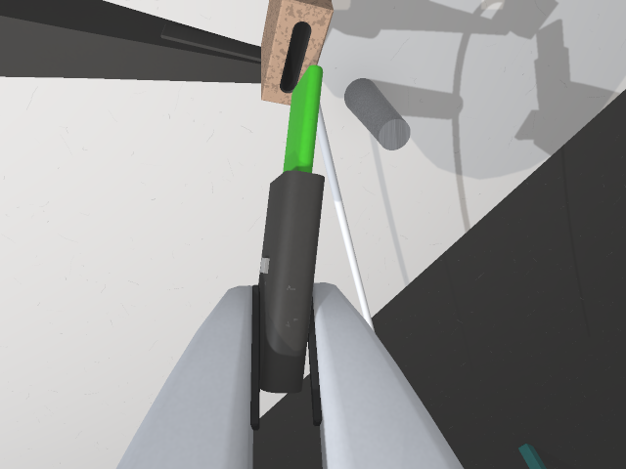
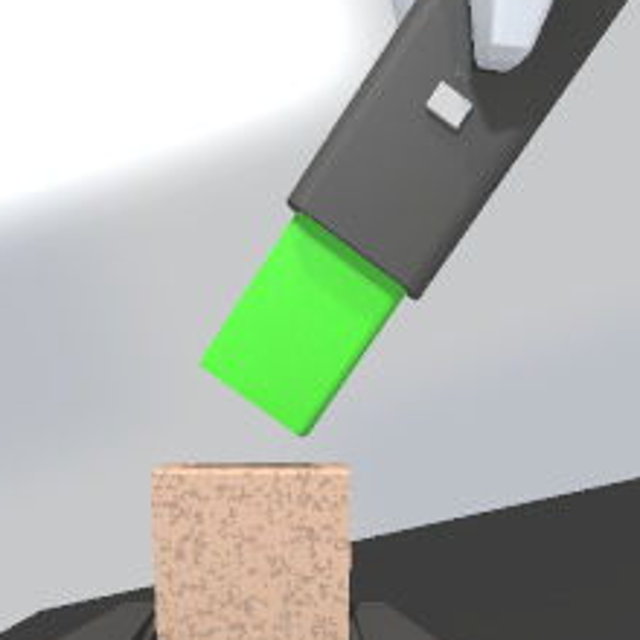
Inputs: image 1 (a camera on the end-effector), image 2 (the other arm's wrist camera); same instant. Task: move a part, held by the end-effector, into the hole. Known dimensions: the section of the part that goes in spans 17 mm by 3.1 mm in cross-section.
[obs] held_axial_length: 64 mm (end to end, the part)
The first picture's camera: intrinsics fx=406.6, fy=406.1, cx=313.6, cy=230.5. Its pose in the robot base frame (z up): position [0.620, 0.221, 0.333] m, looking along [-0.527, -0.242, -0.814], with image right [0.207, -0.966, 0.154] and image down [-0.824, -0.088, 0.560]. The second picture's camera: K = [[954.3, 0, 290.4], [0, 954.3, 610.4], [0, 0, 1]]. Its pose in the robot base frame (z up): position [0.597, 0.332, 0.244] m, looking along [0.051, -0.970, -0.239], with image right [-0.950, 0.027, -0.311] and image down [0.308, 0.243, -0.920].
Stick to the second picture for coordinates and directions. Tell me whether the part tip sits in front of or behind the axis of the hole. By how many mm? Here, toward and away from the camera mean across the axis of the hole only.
Behind, 2.3 mm

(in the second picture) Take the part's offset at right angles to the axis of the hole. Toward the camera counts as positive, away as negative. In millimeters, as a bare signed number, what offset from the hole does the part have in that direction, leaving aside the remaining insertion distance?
-2.3

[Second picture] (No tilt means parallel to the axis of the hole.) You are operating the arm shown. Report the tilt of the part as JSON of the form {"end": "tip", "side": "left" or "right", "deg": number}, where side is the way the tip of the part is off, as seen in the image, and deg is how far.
{"end": "tip", "side": "left", "deg": 35}

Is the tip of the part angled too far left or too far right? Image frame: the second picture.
Too far left

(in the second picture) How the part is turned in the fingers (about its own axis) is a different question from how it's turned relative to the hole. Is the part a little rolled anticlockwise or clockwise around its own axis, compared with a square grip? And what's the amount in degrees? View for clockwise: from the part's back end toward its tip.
Clockwise, 13°

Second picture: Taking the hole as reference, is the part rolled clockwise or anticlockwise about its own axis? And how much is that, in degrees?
Clockwise, 2°

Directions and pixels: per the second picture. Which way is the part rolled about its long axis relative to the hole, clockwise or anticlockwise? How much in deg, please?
Clockwise, 2°

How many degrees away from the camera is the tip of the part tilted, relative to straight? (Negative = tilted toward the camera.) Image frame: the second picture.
3°

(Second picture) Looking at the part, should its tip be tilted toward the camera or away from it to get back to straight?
toward
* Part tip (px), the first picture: (306, 81)
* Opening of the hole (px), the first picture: (294, 59)
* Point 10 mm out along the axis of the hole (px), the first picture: (297, 84)
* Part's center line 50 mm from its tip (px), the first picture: (281, 307)
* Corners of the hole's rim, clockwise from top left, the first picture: (296, 22), (311, 26), (293, 92), (280, 89)
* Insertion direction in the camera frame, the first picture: [-0.08, -0.79, 0.61]
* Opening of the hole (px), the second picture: (252, 466)
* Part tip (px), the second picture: (251, 402)
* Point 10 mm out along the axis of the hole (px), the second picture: (251, 387)
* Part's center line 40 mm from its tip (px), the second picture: (436, 126)
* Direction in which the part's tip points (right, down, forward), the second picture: [-0.57, 0.79, 0.22]
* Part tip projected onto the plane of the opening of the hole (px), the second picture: (252, 464)
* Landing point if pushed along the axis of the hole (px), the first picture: (304, 61)
